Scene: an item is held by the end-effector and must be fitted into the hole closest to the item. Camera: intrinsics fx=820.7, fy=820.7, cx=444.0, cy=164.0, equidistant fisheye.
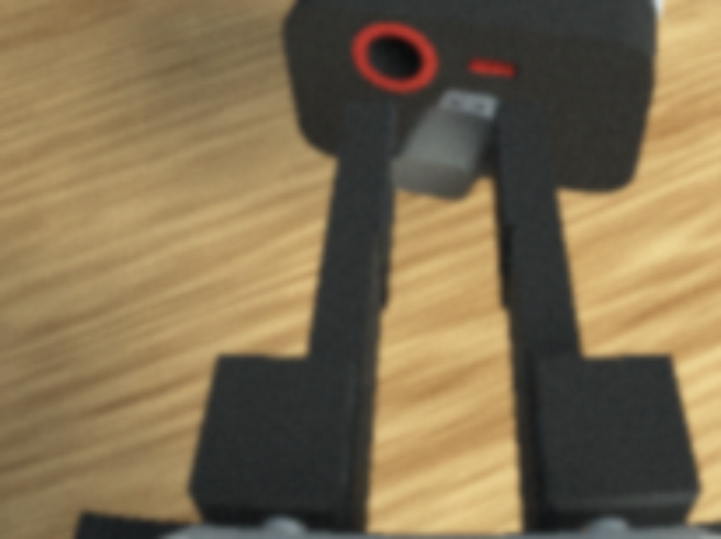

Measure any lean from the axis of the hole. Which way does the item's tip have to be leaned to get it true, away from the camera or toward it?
Toward
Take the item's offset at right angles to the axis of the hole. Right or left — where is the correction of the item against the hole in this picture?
Right
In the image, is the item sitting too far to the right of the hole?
No
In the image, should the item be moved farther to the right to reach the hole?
Yes
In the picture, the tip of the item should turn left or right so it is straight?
left
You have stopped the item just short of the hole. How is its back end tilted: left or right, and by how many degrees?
Left, 6.9°
